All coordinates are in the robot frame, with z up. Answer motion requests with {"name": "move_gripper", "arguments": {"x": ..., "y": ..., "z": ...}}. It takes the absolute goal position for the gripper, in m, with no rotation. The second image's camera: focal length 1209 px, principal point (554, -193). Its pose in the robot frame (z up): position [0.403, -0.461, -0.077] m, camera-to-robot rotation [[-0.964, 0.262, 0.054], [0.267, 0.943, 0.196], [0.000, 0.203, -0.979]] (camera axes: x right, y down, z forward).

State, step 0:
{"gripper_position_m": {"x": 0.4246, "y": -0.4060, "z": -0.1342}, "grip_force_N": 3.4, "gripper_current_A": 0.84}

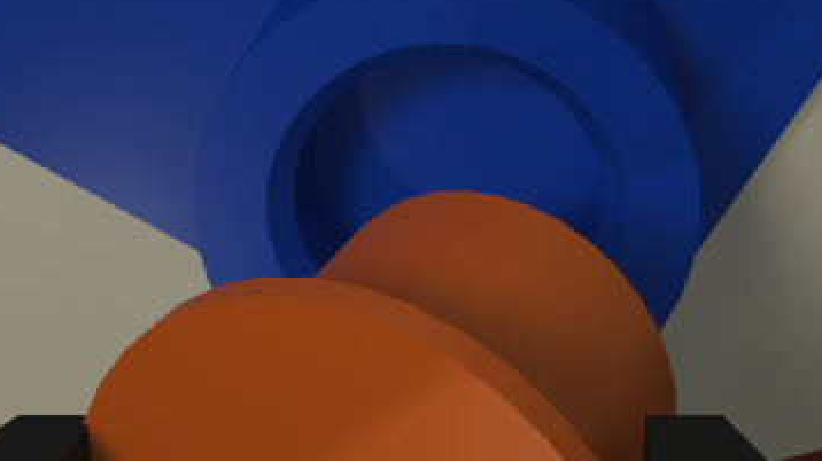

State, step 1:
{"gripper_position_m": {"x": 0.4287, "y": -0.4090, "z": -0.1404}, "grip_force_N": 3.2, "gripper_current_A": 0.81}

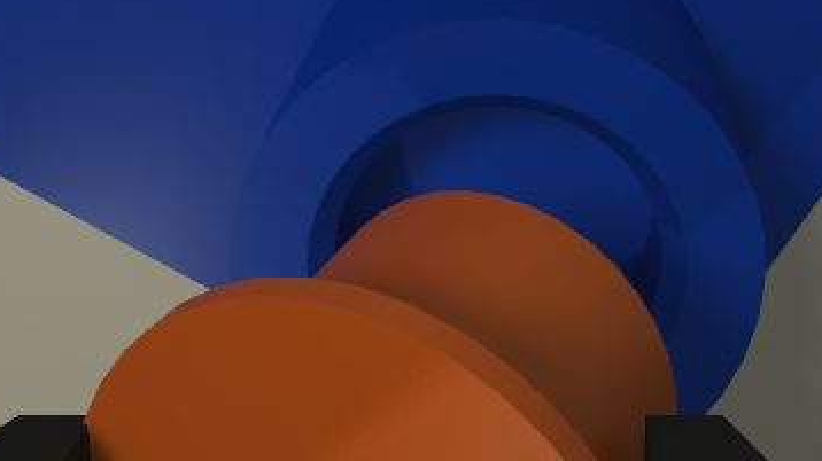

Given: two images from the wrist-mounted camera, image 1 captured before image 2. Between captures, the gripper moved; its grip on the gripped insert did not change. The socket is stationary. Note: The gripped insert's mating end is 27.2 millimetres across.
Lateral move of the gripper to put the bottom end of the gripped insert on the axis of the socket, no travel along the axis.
{"name": "move_gripper", "arguments": {"x": 0.4296, "y": -0.4070, "z": -0.1404}}

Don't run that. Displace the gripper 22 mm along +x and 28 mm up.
{"name": "move_gripper", "arguments": {"x": 0.4507, "y": -0.4090, "z": -0.1124}}

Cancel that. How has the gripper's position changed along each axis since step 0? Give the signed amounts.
{"x": 0.0041, "y": -0.0030, "z": -0.0062}
